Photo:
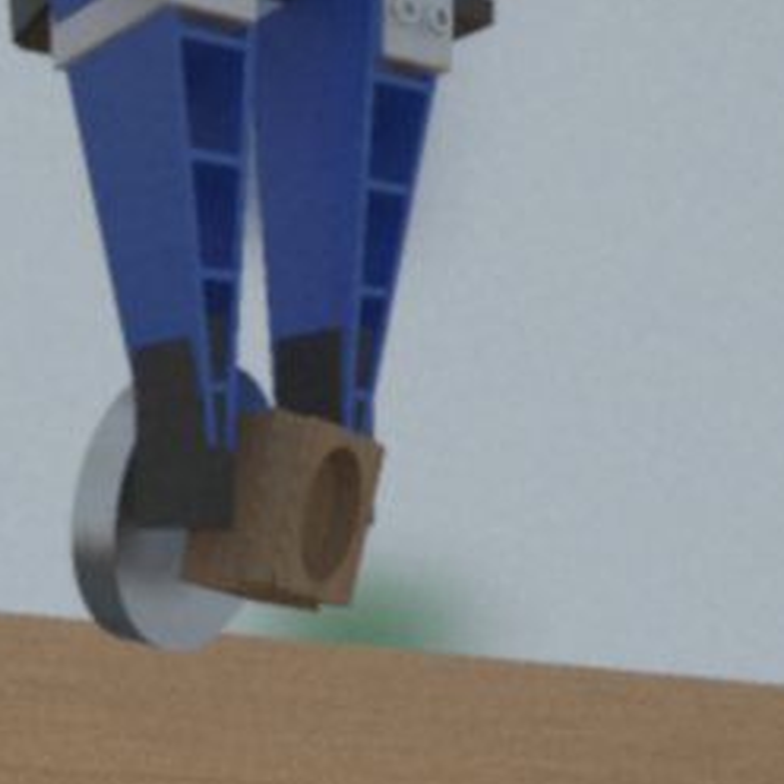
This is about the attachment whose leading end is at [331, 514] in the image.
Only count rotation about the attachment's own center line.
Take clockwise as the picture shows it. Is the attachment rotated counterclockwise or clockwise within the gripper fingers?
clockwise

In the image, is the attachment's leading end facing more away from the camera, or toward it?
toward

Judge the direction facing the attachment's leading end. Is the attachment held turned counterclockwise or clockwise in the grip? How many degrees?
clockwise, 15°

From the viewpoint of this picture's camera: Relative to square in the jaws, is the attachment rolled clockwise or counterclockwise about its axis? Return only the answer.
clockwise
